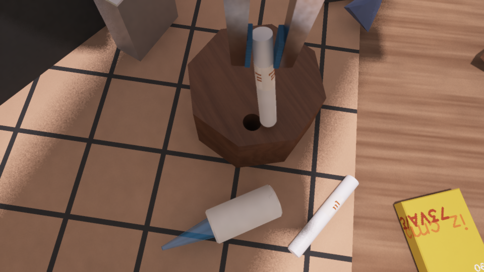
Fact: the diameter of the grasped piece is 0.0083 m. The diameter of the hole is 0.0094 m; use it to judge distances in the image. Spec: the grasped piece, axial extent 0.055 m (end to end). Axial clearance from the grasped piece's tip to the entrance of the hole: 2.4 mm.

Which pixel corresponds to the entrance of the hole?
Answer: (252, 122)
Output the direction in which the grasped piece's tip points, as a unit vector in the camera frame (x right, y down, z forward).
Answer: [0.11, 0.56, 0.82]
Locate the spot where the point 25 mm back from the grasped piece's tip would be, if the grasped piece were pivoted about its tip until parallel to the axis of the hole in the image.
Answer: (274, 98)
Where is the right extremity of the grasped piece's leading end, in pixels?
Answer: (275, 121)
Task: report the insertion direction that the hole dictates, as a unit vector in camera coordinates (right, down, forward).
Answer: [-0.04, 0.35, 0.94]
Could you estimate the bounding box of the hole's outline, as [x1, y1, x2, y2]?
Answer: [242, 113, 261, 130]
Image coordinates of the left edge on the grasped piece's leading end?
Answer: (261, 120)
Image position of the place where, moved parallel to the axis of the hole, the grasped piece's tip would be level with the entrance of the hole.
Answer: (267, 122)
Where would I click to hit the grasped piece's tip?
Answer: (268, 121)
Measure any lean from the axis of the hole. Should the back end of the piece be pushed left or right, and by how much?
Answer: Right, 11°
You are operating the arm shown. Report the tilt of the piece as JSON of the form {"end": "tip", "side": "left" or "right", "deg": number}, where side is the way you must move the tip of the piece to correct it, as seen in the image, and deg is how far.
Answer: {"end": "tip", "side": "left", "deg": 11}
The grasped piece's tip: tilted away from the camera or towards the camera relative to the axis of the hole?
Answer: towards
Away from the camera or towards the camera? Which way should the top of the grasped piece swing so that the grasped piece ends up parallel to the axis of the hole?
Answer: towards
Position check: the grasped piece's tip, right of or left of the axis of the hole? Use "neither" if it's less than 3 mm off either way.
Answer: right
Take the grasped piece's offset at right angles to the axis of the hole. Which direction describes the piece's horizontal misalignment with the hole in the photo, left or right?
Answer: Right
